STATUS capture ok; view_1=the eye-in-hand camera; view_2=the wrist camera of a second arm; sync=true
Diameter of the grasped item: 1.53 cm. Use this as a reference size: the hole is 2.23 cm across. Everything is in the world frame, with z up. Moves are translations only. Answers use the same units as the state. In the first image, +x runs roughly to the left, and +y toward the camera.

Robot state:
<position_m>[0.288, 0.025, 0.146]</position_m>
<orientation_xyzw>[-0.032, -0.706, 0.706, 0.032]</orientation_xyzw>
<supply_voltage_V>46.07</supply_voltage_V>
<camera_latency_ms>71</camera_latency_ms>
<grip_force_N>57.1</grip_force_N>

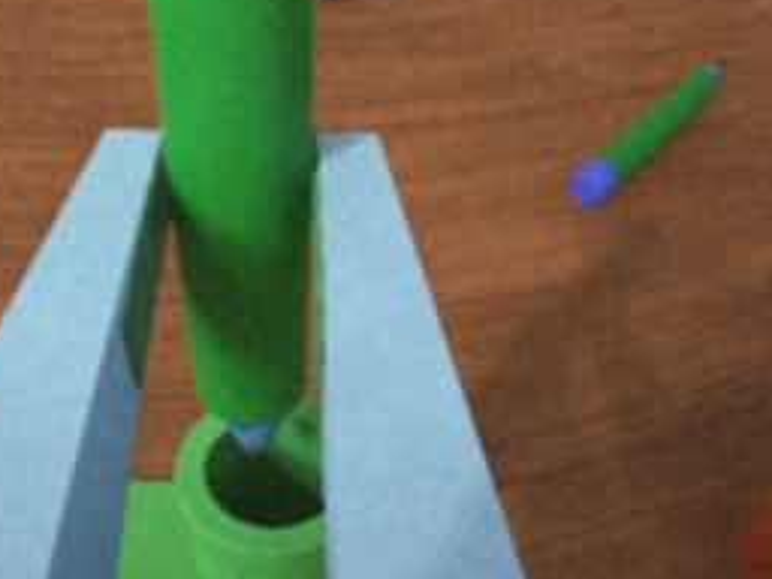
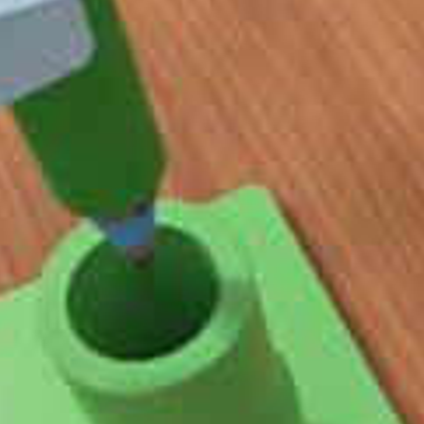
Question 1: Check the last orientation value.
[-0.032, -0.706, 0.706, 0.032]
